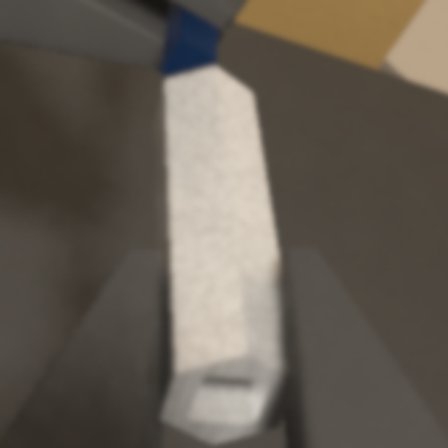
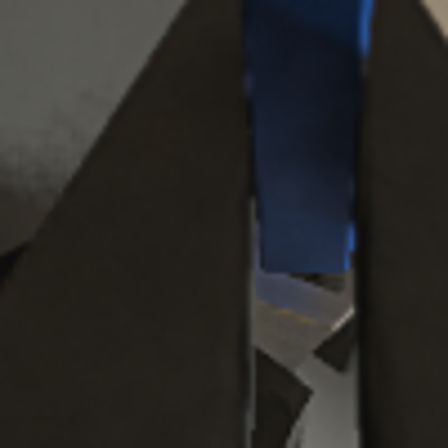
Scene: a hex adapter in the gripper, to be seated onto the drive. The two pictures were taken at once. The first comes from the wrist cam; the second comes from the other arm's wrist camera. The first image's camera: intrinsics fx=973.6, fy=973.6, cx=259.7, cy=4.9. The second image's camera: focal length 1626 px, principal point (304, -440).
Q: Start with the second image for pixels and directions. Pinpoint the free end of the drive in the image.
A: (304, 225)
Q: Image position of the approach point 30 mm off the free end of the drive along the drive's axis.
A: (304, 330)
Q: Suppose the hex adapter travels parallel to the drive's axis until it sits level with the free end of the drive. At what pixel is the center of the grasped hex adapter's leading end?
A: (315, 192)
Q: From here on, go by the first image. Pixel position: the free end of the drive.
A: (188, 65)
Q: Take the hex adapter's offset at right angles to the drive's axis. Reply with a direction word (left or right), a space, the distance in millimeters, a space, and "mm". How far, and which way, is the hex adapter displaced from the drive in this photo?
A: right 2 mm
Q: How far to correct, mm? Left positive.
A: 2 mm
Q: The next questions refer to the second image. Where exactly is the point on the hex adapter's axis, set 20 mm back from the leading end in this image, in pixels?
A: (295, 267)
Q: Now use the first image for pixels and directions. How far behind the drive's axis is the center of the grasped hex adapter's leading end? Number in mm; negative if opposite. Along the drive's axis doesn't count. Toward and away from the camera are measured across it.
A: 0
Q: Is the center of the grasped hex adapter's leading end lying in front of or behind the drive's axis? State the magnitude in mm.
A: 0 mm
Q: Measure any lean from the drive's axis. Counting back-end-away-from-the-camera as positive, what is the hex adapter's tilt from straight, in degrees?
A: 8 degrees
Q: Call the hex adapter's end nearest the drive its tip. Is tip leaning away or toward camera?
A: toward
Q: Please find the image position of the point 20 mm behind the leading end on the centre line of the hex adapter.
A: (212, 209)
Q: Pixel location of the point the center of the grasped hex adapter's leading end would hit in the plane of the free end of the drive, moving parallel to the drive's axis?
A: (205, 69)
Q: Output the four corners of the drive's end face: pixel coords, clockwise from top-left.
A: (180, 38), (218, 59), (196, 92), (158, 72)
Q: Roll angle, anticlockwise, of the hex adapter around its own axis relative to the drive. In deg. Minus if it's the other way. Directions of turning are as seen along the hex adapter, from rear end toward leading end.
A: +18
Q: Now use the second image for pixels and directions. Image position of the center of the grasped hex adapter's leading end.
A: (314, 235)
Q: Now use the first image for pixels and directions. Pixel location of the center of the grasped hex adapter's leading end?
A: (203, 105)
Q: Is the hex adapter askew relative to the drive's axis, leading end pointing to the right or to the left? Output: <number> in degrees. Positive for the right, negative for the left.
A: -5
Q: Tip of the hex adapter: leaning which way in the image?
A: Left
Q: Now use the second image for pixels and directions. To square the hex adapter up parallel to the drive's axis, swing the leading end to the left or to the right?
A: left
